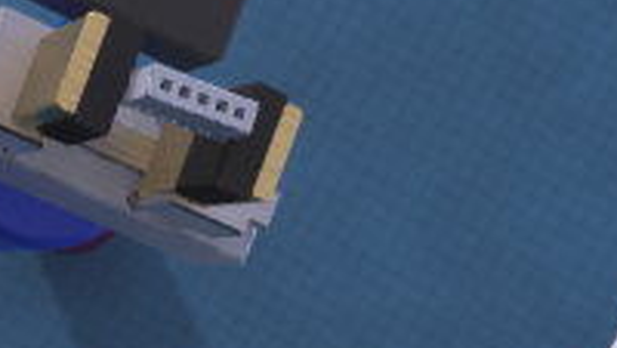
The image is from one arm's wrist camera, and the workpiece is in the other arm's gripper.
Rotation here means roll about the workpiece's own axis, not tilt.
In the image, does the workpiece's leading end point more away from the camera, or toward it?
Toward

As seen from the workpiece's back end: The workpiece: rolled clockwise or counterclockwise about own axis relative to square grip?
Clockwise
